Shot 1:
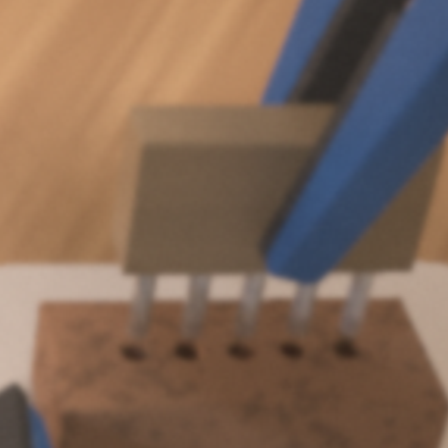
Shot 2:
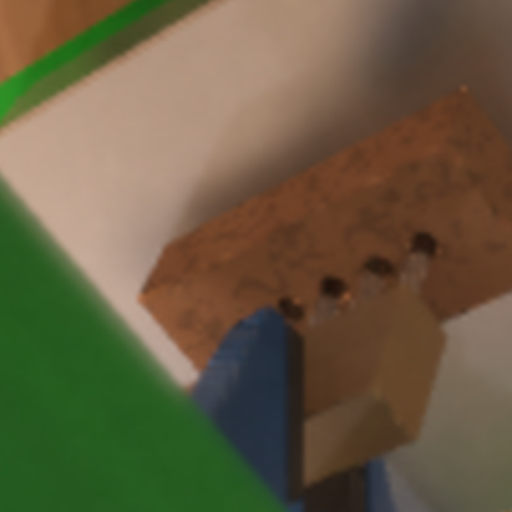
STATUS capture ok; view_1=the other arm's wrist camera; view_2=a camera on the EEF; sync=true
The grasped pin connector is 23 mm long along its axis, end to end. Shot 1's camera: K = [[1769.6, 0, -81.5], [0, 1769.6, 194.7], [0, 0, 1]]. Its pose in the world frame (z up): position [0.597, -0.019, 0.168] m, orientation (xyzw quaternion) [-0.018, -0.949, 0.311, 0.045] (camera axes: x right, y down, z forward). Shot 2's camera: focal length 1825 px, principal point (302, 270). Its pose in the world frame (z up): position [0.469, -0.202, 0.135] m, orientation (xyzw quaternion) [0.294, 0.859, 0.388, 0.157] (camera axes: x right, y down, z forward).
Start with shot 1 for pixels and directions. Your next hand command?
It's lined up and straight, so slide it straight in.
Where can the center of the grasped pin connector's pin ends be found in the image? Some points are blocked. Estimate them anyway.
(244, 331)
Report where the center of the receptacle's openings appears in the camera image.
(241, 349)
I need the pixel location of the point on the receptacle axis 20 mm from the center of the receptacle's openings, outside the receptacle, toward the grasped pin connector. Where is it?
(277, 175)
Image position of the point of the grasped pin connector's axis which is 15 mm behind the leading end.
(271, 200)
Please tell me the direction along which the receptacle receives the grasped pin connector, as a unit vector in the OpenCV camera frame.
[-0.05, 0.81, 0.58]
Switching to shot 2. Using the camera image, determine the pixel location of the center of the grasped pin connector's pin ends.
(327, 304)
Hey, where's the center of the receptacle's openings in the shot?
(333, 290)
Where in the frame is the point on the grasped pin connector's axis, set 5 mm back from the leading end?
(314, 337)
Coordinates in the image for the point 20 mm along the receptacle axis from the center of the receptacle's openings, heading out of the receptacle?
(280, 427)
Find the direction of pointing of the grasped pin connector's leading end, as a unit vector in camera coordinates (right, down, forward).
[0.23, -0.56, 0.79]
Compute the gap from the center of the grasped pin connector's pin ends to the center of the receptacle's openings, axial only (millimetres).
2.3
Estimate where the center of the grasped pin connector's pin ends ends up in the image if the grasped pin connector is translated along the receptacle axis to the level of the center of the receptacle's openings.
(332, 290)
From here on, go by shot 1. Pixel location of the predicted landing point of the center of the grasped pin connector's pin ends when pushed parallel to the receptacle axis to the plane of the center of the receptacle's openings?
(240, 349)
